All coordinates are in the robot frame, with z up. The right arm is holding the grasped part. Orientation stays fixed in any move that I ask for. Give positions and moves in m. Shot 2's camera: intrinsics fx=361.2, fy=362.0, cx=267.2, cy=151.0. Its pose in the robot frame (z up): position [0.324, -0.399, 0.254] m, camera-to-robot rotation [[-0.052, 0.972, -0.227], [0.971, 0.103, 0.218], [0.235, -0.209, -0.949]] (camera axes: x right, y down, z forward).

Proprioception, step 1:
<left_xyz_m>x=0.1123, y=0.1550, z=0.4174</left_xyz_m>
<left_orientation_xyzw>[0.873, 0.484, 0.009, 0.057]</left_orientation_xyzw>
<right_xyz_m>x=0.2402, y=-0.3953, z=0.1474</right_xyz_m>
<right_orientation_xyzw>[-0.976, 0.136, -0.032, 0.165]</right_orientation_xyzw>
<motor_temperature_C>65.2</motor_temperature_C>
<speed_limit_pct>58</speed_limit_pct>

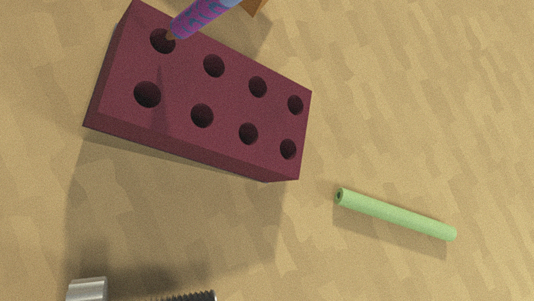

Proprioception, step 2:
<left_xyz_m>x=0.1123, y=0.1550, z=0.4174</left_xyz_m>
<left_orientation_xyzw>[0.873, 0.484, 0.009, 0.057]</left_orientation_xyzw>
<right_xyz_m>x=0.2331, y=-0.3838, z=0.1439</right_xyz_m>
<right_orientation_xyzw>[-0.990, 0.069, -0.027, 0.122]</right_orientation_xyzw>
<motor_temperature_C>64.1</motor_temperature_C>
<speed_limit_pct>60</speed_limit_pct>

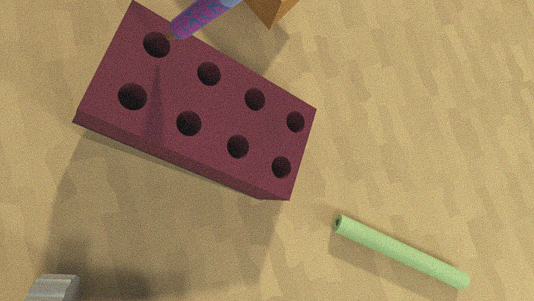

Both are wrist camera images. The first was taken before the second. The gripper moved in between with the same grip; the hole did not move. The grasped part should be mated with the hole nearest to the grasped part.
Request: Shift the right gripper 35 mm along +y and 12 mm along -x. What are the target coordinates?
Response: x=0.2211, y=-0.3488, z=0.1439
